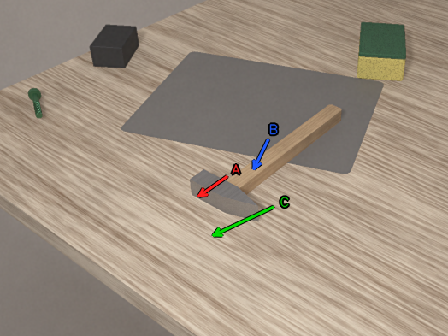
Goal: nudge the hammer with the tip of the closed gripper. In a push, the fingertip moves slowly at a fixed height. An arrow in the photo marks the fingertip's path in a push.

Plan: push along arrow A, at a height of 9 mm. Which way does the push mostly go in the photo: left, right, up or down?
left

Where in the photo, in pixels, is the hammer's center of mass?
(231, 187)

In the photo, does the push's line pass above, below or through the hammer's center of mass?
Above it

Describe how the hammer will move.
It slides, and turns counterclockwise by about 35° (seen from above).
